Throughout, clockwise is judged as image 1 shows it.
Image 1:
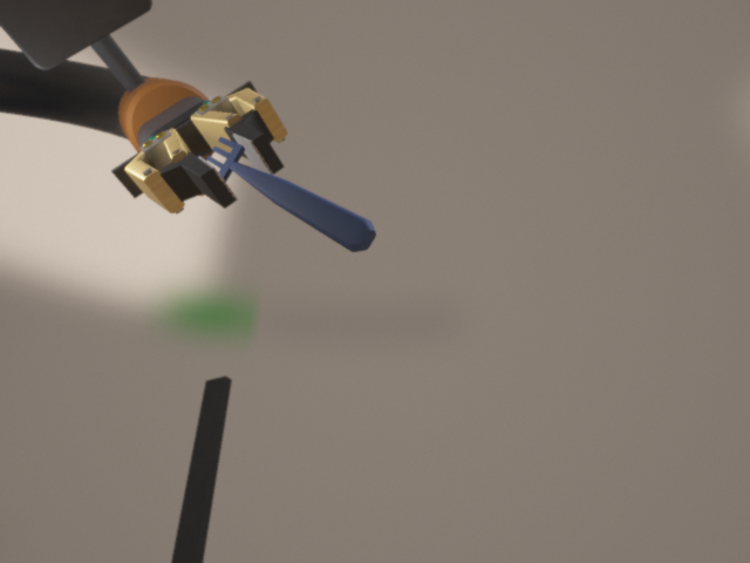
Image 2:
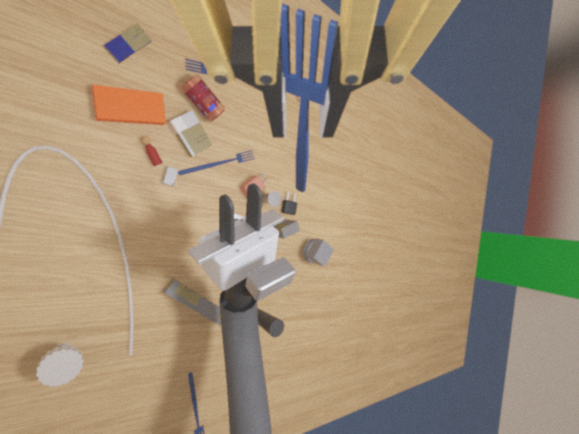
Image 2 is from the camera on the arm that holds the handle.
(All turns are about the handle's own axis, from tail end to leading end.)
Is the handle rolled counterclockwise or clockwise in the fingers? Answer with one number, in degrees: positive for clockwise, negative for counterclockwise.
-24

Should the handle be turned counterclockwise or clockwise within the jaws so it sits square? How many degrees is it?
clockwise, 24°
